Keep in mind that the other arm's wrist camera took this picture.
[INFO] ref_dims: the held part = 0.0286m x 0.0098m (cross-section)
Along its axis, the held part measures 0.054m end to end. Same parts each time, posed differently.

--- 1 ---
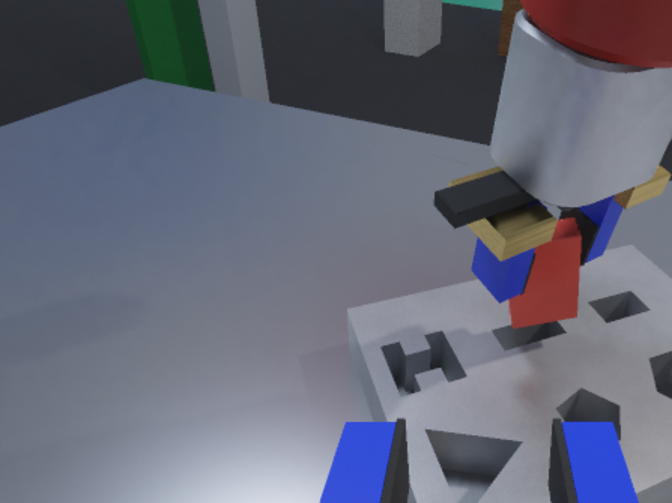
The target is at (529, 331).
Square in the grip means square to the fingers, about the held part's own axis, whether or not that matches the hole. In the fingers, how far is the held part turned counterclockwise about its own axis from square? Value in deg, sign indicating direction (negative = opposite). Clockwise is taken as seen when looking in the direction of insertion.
-28

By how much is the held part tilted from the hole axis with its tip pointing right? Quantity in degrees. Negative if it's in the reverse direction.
7

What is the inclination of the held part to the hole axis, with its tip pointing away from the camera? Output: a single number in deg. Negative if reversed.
16

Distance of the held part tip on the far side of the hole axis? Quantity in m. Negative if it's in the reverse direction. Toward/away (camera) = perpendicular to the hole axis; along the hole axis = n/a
-0.002

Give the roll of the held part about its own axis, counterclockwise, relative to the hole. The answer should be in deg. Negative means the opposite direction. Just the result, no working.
-17
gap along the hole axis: 0.014 m

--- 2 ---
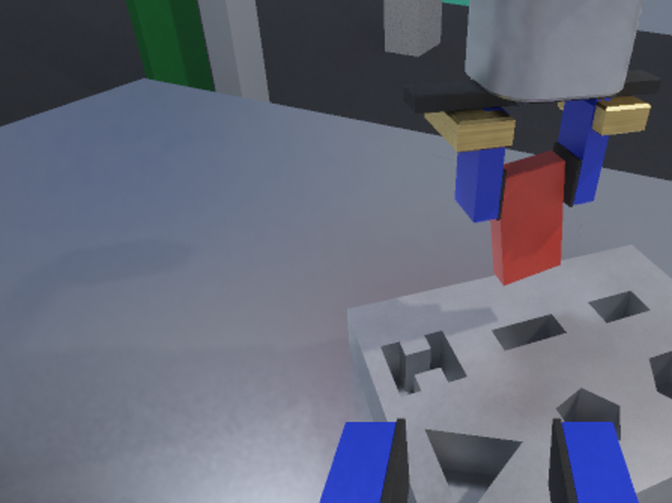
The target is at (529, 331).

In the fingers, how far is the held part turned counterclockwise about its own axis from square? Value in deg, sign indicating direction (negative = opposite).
0

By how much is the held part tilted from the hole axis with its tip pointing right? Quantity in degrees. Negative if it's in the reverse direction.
7

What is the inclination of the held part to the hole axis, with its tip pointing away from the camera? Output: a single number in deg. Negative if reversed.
6

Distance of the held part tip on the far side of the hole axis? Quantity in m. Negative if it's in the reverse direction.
0.009

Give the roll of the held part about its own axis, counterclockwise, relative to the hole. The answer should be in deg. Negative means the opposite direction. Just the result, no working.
0
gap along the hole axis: 0.028 m

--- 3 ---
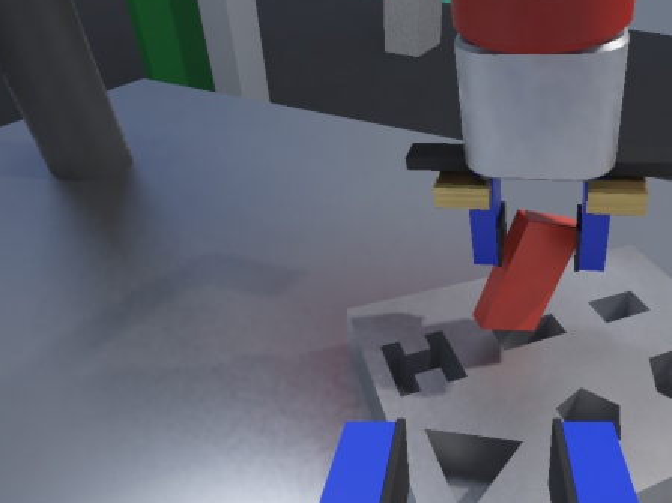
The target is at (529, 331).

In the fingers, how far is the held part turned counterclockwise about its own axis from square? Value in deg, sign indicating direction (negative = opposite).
35

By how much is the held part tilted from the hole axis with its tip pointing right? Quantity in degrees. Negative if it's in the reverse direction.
-14

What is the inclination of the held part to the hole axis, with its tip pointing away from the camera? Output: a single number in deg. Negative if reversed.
-12

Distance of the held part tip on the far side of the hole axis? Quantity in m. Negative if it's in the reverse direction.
-0.006

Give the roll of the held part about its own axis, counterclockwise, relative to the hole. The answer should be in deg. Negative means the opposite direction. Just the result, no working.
-2
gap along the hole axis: 0.007 m

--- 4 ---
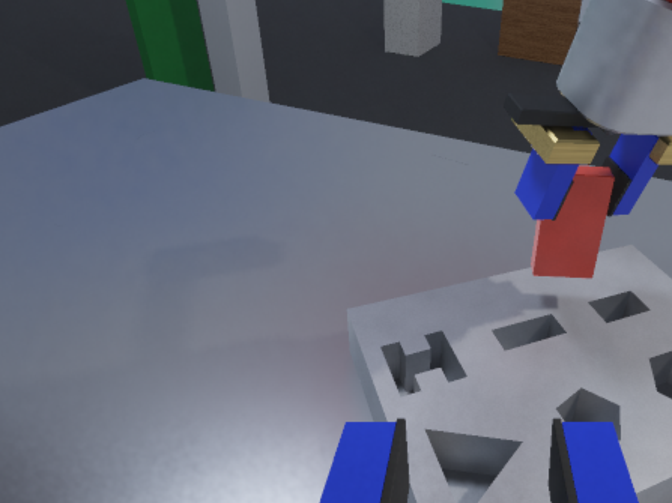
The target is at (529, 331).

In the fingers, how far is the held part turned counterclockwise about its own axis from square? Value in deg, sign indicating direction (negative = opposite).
-26

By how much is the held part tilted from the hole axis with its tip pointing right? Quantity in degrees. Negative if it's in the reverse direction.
1

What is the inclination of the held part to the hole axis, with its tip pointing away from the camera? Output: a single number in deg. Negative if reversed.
-2

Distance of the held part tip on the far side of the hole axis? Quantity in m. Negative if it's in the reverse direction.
0.027

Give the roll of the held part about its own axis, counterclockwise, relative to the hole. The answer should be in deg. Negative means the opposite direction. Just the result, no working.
-25
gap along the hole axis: 0.017 m
